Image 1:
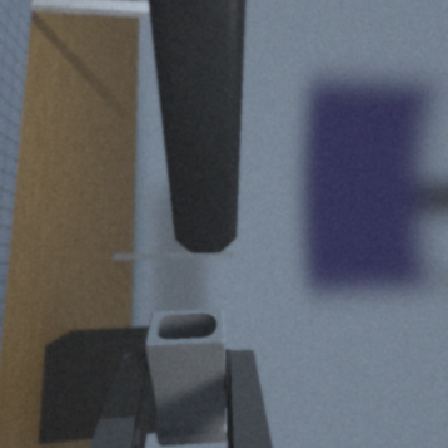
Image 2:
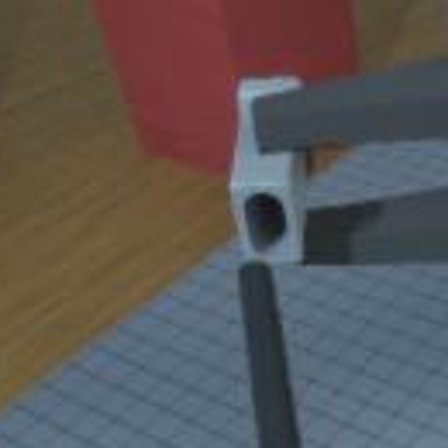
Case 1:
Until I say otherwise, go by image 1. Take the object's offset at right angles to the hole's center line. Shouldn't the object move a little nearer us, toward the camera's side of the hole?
No
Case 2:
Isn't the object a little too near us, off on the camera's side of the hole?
Yes
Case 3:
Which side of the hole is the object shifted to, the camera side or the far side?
The camera side, 1 mm.
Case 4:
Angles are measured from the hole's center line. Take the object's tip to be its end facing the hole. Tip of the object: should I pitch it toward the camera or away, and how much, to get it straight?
Toward, 9°
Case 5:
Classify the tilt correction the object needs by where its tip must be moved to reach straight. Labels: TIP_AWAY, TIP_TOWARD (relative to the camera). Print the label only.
TIP_TOWARD
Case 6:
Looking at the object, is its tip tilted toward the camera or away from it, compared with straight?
away
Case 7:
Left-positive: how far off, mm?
-6 mm
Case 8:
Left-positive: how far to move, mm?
6 mm
